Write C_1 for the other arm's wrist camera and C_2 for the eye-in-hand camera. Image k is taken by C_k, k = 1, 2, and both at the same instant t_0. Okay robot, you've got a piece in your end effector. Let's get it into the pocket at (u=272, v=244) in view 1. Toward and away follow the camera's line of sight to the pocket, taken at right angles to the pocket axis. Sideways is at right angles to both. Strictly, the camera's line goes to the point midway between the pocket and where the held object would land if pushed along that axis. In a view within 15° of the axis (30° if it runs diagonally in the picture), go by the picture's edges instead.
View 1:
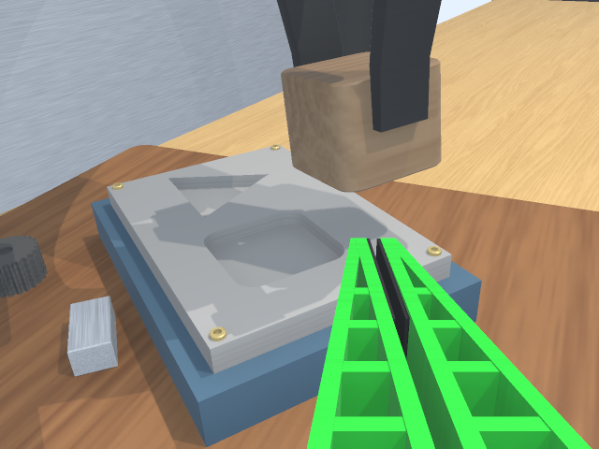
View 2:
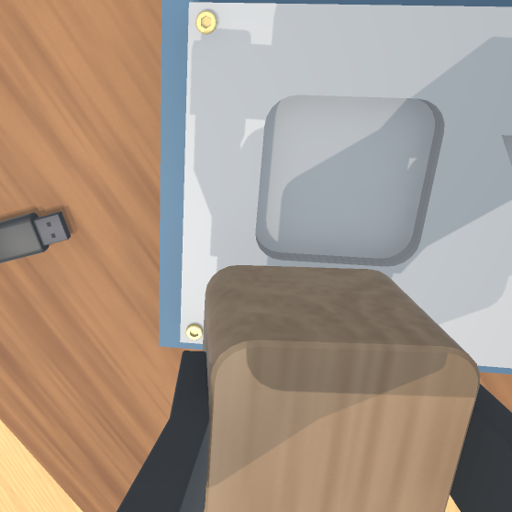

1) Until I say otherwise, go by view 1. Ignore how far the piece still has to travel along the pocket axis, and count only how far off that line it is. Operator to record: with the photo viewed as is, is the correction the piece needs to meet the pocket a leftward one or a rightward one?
Leftward

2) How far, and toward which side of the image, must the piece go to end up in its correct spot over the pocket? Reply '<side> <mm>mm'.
left 44.3mm

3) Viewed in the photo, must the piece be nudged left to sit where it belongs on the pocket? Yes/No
Yes

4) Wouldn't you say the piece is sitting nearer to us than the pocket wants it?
No

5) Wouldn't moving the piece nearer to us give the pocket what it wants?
Yes

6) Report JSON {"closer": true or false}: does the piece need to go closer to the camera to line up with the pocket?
{"closer": true}

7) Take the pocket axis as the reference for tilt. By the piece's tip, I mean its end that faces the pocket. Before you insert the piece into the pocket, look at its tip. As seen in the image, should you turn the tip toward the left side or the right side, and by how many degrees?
The left side, 4 degrees

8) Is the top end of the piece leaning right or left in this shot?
Left.

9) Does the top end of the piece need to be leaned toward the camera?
Yes

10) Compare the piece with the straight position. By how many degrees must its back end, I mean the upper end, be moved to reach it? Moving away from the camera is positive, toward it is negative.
-4°

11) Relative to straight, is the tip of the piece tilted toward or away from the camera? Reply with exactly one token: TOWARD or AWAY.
TOWARD
